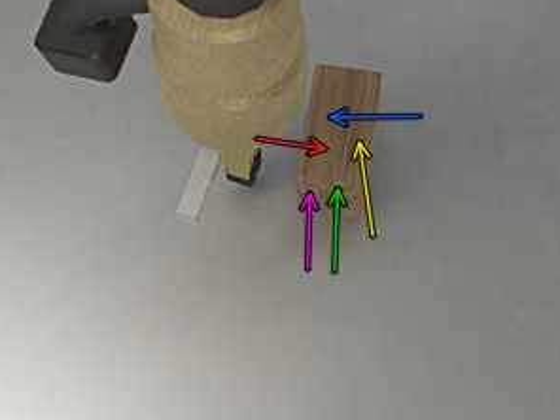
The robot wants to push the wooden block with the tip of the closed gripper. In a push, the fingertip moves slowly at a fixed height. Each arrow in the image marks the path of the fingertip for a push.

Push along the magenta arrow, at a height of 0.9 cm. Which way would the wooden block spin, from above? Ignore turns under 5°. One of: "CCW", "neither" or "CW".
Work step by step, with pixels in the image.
The push goes from (307, 269) to (309, 193).
In the image, it goes mostly up.
The center of mass is at (339, 141). Projected to the push's height, it's at (338, 152).
The push's line passes left of the center of mass.
Pushing up, left of the center of mass, turns it clockwise.
Answer: CW
